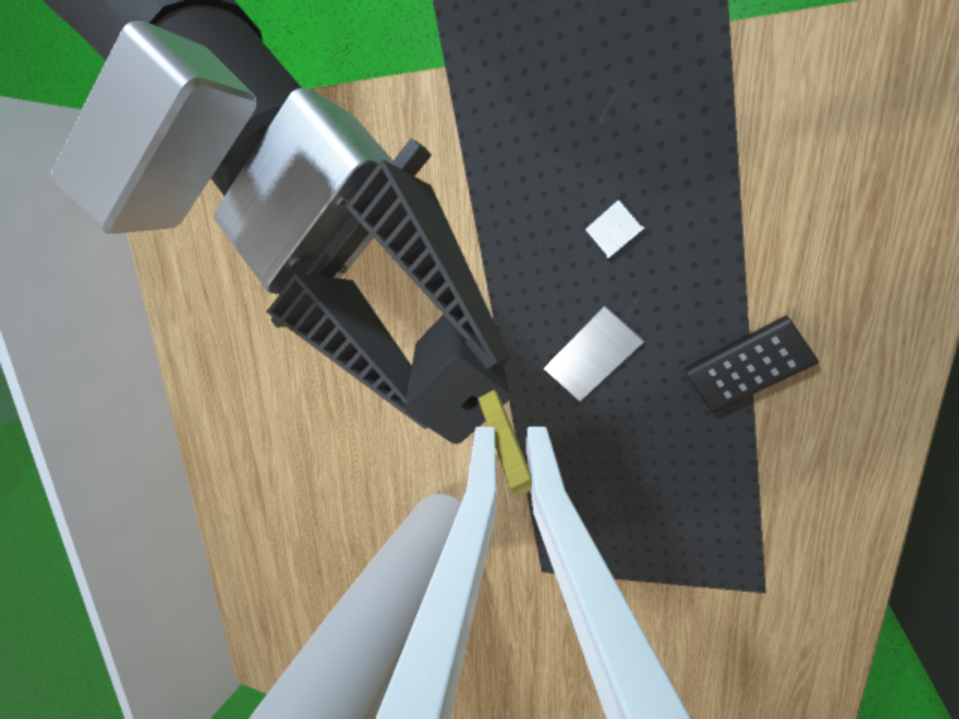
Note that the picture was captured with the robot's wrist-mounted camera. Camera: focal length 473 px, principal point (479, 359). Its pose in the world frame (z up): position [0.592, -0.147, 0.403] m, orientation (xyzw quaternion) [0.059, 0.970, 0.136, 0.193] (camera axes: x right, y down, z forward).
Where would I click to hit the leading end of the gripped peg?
(488, 397)
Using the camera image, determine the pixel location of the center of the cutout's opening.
(470, 403)
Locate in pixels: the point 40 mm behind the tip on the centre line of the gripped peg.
(521, 484)
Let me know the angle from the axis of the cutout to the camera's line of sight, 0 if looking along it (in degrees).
35°
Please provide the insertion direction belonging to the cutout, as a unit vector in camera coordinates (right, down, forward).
[-0.04, -0.50, 0.87]
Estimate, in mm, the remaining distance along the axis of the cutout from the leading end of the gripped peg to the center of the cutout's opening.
8.6 mm
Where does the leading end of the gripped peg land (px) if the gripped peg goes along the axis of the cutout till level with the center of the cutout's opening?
(487, 383)
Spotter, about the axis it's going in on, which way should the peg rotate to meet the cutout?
Counterclockwise
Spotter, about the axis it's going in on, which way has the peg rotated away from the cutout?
Clockwise
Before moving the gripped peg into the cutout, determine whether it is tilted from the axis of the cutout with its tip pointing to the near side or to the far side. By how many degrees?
near side, 5°
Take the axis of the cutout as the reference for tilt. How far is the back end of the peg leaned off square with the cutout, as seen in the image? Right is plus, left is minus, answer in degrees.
10°
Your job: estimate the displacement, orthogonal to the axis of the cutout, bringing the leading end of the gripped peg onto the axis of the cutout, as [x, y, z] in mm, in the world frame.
[7.8, 7.2, 0.8]
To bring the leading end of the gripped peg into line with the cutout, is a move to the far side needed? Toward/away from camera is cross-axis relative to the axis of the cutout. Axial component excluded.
yes
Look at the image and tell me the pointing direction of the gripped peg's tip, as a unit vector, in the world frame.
[0.48, -0.38, -0.79]
